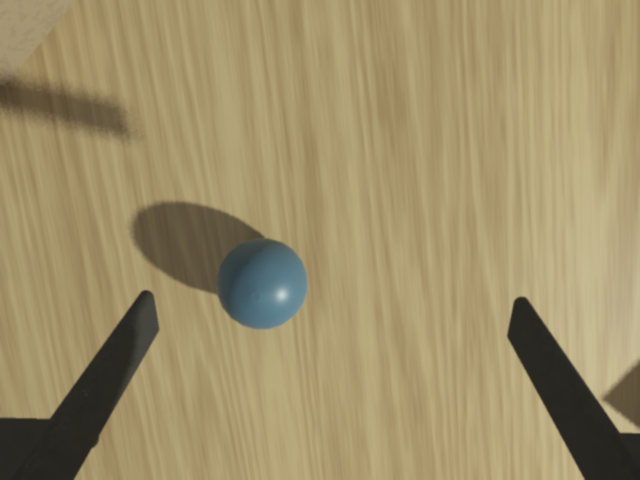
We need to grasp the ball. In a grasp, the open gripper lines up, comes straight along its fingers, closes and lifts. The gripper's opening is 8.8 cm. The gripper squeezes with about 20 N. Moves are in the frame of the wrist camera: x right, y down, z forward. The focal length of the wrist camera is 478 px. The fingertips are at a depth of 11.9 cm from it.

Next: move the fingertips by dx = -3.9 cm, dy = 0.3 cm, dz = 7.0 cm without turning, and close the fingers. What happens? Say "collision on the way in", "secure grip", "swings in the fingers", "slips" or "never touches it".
secure grip

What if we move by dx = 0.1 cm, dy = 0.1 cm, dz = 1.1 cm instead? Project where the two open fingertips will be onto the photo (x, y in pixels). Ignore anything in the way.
[174, 308] and [498, 314]

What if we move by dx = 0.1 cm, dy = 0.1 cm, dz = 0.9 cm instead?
[170, 312] and [499, 318]

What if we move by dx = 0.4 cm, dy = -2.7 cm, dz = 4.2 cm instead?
[212, 214] and [473, 217]

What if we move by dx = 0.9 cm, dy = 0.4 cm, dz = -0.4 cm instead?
[189, 331] and [555, 339]
